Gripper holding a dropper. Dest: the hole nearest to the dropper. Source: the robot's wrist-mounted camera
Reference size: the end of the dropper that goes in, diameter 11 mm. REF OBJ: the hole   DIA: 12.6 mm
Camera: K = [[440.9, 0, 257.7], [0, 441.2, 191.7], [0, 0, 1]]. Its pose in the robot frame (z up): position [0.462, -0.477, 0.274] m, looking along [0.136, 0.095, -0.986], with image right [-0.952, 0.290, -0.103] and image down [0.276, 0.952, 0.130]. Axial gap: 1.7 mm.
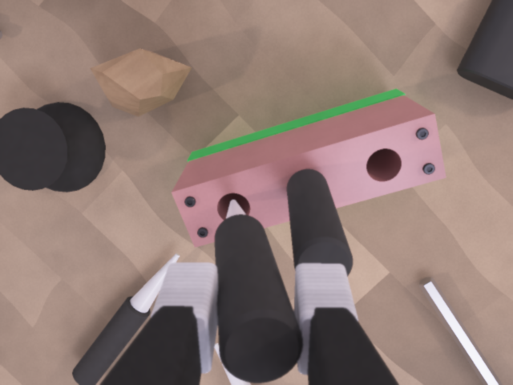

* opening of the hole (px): (233, 208)
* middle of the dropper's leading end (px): (233, 202)
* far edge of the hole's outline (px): (230, 223)
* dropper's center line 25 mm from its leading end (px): (237, 225)
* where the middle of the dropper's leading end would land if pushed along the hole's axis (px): (233, 200)
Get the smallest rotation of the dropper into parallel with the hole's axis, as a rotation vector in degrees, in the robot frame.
[-4, 9, -2]
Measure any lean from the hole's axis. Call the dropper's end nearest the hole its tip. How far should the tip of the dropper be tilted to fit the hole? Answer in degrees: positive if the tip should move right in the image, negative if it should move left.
+6°
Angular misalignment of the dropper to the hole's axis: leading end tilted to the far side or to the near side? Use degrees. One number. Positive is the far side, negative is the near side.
8
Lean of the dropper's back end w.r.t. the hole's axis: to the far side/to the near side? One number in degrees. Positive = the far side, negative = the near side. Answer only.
-8
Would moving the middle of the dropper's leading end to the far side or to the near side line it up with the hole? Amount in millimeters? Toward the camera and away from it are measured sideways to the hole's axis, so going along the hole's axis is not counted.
3.1 mm to the far side
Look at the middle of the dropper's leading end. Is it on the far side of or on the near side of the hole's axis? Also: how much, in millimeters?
3.1 mm to the near side
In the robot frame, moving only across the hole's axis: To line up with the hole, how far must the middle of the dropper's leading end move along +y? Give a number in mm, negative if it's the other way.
2.9
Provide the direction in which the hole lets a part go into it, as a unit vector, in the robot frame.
[0.00, -0.26, -0.97]
